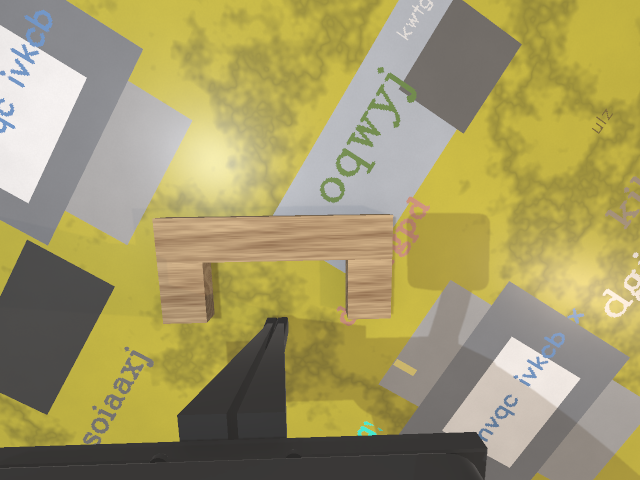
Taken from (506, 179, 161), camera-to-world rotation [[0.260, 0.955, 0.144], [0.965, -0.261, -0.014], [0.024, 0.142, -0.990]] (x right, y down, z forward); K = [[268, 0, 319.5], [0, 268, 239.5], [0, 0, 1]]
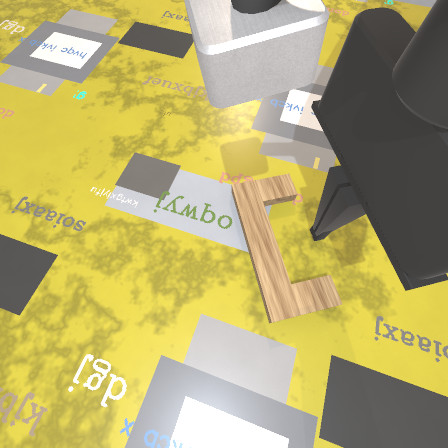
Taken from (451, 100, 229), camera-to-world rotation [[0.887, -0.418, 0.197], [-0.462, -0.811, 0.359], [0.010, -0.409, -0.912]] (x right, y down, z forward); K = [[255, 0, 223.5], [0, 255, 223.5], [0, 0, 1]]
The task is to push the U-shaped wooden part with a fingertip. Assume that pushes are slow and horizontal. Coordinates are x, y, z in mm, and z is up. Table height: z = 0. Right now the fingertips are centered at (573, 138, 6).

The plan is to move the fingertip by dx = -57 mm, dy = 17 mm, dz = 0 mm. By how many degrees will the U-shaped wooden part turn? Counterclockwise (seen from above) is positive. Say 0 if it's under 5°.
0

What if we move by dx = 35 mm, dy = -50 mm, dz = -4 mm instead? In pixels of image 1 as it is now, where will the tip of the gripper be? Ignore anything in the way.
(219, 391)
